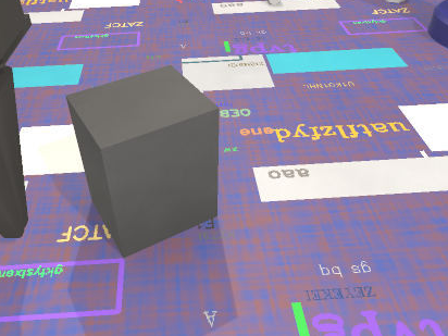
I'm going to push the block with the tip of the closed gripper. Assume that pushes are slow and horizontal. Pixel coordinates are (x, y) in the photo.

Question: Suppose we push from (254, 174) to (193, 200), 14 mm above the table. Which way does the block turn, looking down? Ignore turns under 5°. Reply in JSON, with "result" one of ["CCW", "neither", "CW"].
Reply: {"result": "CW"}
